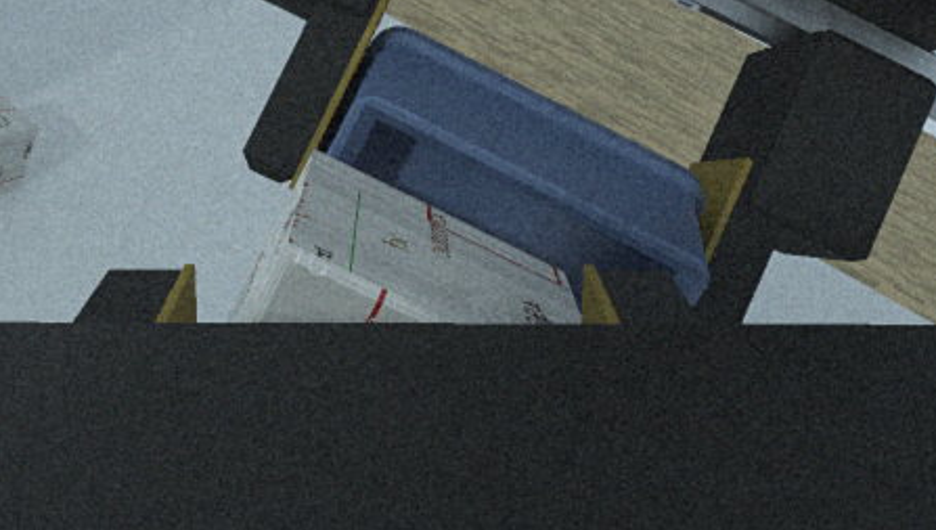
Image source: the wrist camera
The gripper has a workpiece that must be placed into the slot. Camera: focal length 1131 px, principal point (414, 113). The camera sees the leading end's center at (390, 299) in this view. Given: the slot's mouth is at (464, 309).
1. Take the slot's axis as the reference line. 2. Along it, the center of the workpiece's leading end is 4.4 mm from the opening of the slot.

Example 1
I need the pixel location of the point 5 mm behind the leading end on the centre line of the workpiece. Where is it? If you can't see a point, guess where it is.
(390, 316)
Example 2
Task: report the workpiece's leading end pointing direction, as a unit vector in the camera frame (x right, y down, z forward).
[-0.01, -0.23, 0.97]
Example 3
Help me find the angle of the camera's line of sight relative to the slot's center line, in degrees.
31 degrees
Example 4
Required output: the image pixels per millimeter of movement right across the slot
8.2
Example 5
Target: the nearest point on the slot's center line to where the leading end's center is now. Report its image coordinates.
(460, 328)
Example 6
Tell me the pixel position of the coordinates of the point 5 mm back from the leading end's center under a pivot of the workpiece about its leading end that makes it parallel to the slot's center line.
(384, 322)
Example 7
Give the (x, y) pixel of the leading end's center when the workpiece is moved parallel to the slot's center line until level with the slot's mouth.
(396, 280)
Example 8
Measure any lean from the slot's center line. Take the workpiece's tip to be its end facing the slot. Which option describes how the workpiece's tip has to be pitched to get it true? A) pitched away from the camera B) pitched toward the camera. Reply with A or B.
B
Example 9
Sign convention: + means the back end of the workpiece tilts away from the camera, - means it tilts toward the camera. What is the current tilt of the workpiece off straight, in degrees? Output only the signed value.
-10
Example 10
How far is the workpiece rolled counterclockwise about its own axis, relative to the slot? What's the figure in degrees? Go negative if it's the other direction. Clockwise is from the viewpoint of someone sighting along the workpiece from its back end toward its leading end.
-1
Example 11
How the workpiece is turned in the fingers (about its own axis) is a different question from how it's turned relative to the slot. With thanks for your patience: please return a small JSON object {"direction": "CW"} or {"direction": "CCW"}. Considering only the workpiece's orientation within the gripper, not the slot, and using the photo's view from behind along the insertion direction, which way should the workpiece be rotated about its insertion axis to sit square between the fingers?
{"direction": "CCW"}
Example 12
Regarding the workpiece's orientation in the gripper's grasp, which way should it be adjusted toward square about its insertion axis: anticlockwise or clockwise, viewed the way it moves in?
Anticlockwise
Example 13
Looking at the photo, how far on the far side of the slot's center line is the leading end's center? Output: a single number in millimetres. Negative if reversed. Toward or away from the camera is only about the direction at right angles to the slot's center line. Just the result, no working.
-2
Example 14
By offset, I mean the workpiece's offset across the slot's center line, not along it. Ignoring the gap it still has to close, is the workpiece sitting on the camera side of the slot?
Yes
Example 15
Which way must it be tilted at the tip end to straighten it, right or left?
right
